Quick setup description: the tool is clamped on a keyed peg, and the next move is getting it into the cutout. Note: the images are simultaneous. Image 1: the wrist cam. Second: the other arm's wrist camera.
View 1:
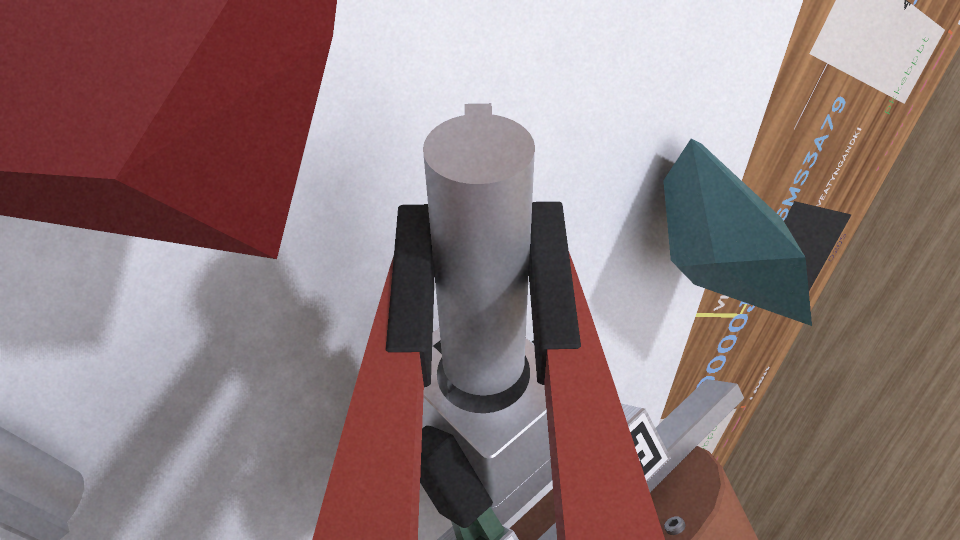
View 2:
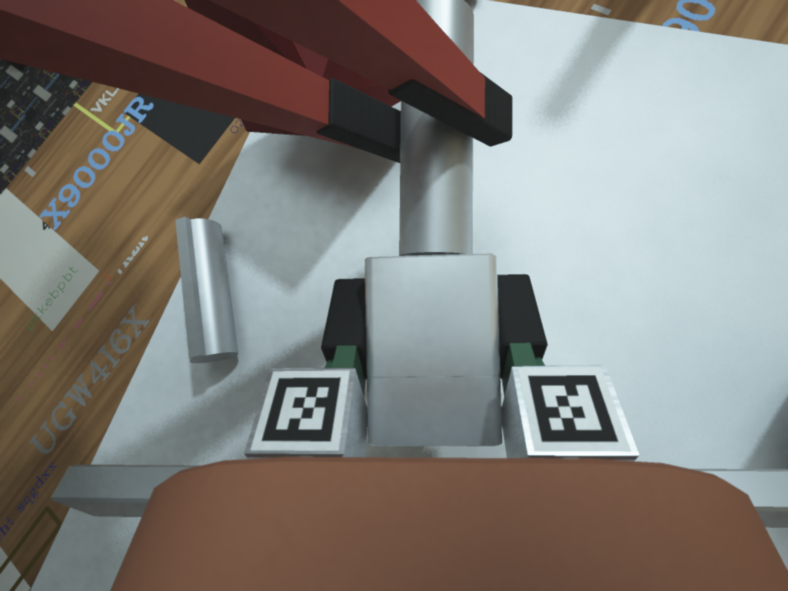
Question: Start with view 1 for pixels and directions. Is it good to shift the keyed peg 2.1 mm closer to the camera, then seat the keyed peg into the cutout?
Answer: No. Turn the keyed peg 41 degrees counterclockwise, as seen from its rear end. Then make that move, and push it straight in.
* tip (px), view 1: [483, 360]
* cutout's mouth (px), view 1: [483, 372]
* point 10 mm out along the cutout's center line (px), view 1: [481, 347]
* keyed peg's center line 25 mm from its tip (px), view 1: [481, 290]
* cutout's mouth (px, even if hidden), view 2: [429, 262]
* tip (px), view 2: [435, 256]
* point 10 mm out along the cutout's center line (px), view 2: [429, 224]
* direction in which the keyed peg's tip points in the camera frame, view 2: [-0.01, 1.00, -0.03]
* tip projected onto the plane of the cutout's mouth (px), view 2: [435, 263]
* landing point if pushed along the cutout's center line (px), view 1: [483, 364]
